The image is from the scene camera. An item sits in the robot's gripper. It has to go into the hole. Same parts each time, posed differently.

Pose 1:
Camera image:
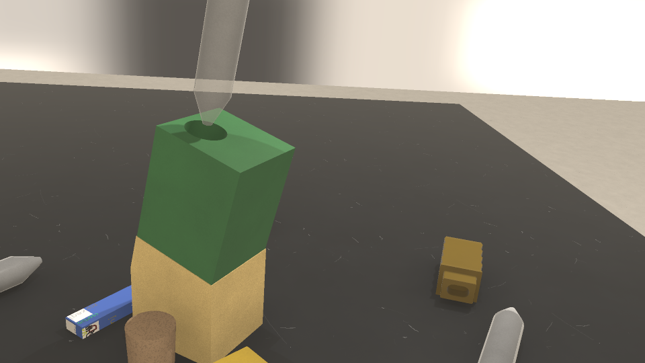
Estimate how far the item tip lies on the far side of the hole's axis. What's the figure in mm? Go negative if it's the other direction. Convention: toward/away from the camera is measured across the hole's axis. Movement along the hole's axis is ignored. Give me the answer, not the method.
1
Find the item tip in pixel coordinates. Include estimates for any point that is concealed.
[207, 123]
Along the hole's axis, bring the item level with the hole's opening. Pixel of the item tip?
[206, 129]
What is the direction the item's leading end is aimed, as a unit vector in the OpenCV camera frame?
[-0.24, 0.86, 0.45]

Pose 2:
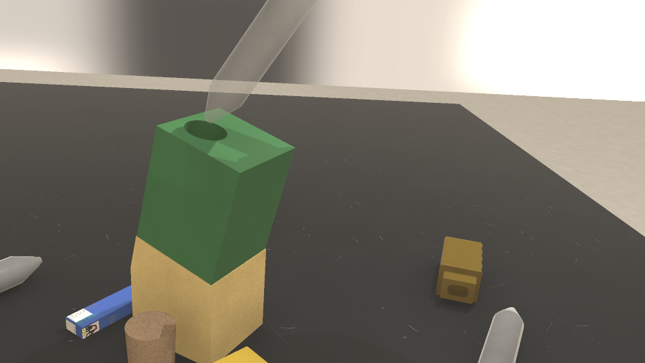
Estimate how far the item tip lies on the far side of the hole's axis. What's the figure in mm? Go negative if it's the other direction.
3
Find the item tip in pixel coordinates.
[208, 120]
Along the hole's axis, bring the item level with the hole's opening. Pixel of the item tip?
[206, 127]
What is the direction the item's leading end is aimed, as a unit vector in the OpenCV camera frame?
[-0.60, 0.73, 0.33]

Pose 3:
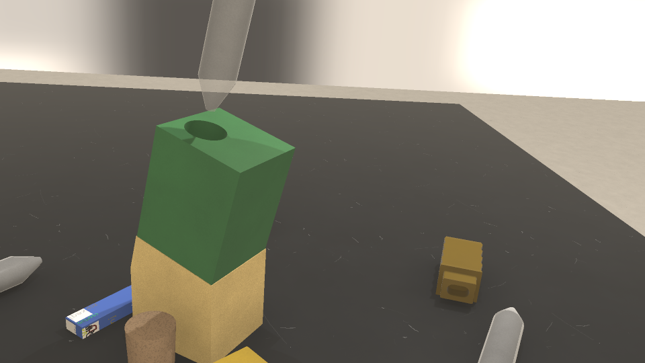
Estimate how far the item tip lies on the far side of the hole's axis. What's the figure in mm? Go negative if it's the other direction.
0
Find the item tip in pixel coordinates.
[210, 109]
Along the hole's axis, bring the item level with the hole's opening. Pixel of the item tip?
[205, 130]
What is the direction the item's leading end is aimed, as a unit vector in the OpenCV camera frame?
[-0.28, 0.85, 0.44]

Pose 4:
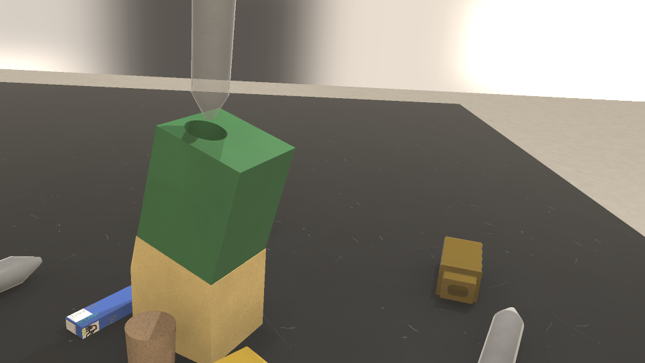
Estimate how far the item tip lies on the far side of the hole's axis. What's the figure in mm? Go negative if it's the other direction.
5
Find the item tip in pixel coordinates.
[209, 117]
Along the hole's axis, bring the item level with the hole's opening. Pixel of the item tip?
[207, 126]
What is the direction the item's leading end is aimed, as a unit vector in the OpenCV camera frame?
[-0.17, 0.70, 0.70]

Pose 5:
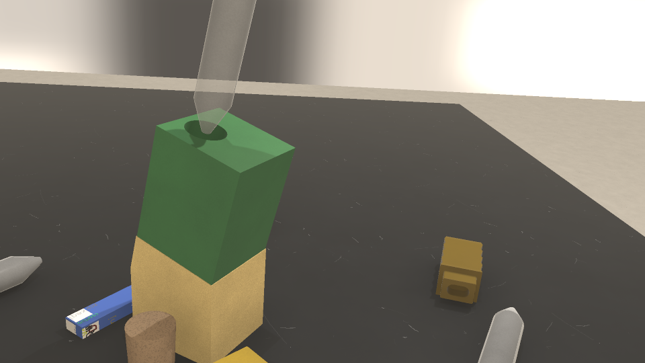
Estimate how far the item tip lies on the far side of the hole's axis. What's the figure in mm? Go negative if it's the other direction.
-6
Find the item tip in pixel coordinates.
[206, 131]
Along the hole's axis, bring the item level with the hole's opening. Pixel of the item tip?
[205, 134]
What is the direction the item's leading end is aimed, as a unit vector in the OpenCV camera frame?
[-0.28, 0.85, 0.45]

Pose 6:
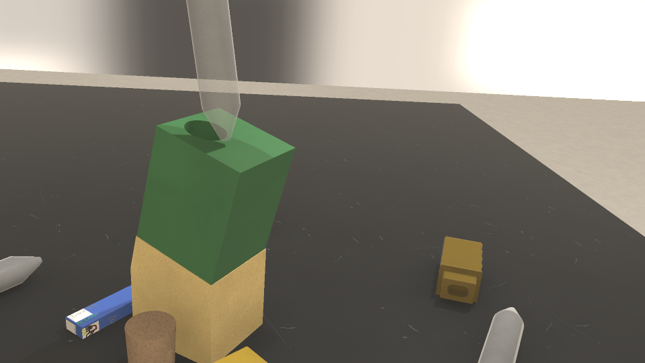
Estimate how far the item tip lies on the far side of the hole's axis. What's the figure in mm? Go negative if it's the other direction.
-14
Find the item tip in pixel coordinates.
[225, 139]
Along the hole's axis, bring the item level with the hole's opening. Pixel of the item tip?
[224, 144]
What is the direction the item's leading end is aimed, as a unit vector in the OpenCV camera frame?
[0.07, 0.94, 0.34]
